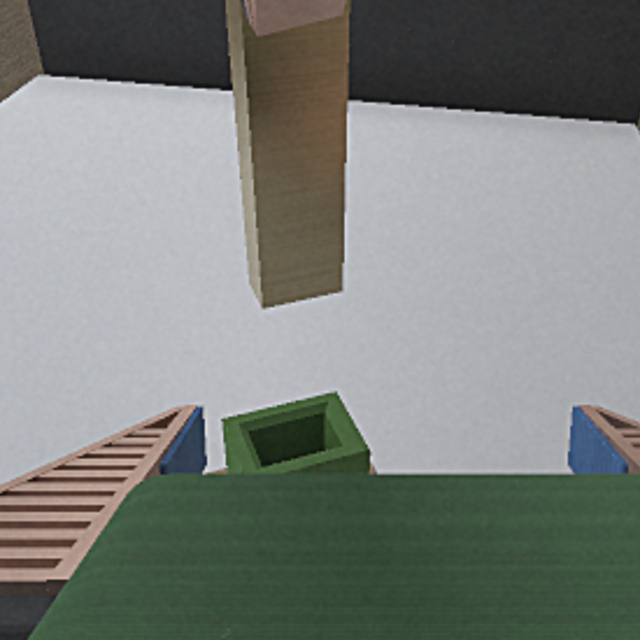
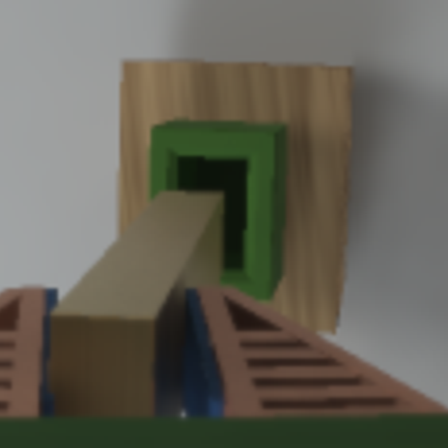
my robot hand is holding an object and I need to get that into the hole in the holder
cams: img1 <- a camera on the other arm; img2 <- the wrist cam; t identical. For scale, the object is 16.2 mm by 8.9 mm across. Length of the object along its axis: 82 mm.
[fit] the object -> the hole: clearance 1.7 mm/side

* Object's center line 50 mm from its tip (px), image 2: [146, 326]
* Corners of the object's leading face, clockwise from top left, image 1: [249, 282], [327, 266], [343, 292], [262, 309]
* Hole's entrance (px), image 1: [294, 433]

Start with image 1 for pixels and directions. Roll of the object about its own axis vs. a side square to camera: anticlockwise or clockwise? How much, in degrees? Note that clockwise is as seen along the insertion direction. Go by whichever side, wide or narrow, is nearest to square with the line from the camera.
Anticlockwise, 18°
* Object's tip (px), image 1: [295, 287]
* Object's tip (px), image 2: [190, 248]

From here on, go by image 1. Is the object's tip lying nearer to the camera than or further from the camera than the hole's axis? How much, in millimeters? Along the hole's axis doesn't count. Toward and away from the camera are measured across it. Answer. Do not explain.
Nearer, 2.3 mm
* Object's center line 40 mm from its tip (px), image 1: [289, 82]
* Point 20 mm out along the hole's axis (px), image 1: [293, 368]
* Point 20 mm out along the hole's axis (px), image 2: [195, 228]
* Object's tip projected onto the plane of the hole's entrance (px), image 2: [224, 215]
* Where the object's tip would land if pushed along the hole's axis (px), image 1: [298, 440]
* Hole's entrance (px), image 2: [210, 214]
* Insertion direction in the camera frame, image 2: [0.22, -0.11, 0.97]
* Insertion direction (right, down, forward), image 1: [-0.05, 0.77, 0.64]

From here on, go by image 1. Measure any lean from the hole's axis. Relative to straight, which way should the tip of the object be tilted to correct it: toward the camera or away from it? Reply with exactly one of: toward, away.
toward

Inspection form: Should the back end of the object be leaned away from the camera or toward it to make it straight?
The back end should be leaned 3° away from the camera.
